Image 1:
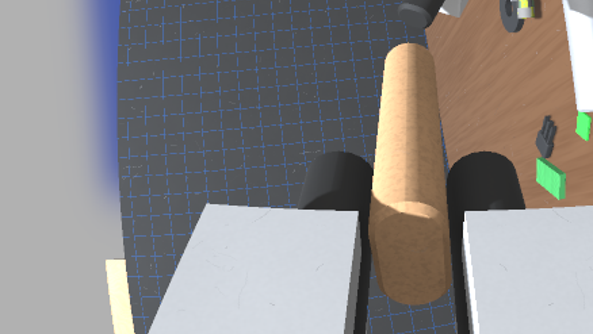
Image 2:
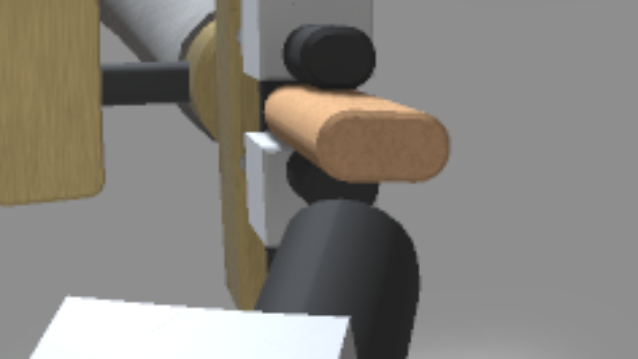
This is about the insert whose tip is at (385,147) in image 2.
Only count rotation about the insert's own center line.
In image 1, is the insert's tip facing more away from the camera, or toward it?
Away
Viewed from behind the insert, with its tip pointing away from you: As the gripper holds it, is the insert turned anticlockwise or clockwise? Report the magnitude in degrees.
5 degrees anticlockwise
